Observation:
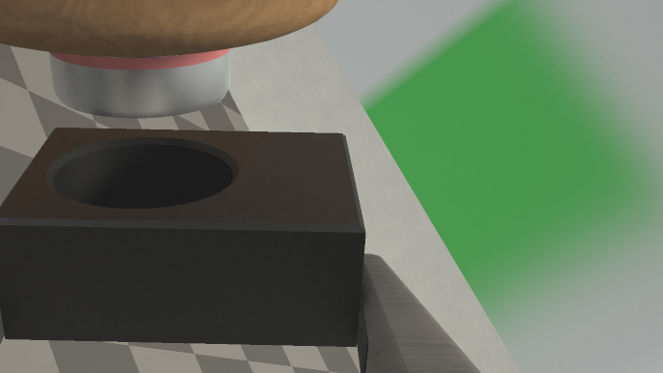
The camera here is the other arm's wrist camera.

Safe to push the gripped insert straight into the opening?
Yes. It's lined up and straight, so push it straight in.
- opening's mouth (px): (143, 169)
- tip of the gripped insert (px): (143, 91)
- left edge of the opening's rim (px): (52, 172)
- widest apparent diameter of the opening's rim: 179 px
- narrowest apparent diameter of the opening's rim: 67 px
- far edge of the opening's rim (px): (142, 139)
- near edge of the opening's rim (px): (145, 205)
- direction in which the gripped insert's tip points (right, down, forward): [-0.02, 0.87, 0.49]
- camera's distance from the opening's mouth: 13.0 cm
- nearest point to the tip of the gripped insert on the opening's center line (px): (139, 92)
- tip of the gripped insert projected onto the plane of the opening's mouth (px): (147, 168)
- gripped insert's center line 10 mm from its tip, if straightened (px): (139, 20)
